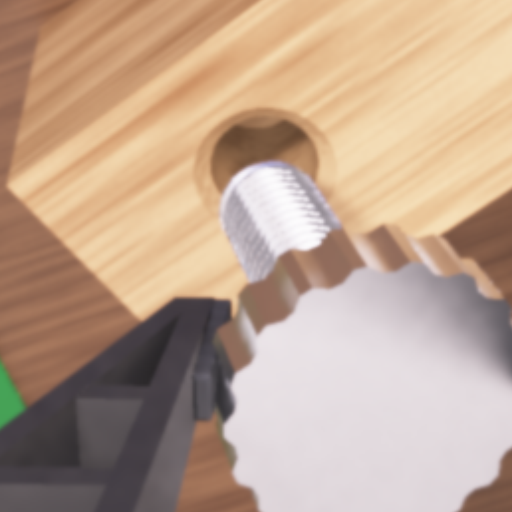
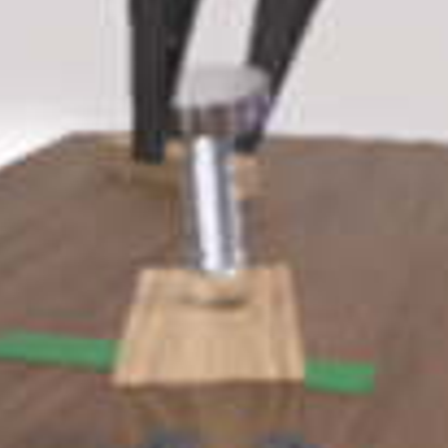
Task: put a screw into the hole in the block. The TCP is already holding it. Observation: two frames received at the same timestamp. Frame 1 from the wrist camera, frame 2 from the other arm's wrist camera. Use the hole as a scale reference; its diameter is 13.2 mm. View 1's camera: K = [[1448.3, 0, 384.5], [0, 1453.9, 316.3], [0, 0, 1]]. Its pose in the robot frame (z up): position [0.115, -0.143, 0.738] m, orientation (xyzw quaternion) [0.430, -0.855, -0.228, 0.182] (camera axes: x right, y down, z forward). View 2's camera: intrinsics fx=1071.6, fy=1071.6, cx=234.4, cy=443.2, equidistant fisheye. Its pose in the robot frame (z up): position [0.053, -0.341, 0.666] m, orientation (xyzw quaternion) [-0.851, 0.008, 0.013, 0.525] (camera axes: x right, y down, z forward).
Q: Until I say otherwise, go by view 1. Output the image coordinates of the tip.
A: [269, 207]
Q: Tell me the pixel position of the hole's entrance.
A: [265, 173]
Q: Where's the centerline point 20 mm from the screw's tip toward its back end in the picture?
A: [312, 283]
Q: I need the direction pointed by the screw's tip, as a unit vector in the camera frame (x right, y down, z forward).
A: [-0.29, -0.46, 0.84]
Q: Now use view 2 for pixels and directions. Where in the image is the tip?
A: [216, 266]
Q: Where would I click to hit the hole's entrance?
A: [218, 299]
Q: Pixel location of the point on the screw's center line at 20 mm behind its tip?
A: [210, 188]
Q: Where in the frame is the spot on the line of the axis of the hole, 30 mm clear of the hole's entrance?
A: [213, 175]
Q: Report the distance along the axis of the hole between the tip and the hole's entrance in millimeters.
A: 8.2 mm
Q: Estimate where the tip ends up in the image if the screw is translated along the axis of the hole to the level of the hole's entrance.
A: [218, 299]
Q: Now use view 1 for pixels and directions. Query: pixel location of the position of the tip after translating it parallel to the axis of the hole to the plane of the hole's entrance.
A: [265, 173]
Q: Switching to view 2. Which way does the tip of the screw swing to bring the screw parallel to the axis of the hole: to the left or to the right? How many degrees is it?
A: 2° left
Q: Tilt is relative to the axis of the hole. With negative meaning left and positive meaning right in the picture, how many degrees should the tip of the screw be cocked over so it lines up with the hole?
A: -2°
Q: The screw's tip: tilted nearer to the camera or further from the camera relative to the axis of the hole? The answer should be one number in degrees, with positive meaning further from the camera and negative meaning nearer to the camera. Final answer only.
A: 11
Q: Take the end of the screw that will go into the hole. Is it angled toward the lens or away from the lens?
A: Away from the lens
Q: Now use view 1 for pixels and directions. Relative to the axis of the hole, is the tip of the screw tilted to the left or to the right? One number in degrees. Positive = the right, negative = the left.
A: -11
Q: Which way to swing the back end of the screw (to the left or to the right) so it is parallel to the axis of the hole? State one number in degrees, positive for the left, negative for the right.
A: 11
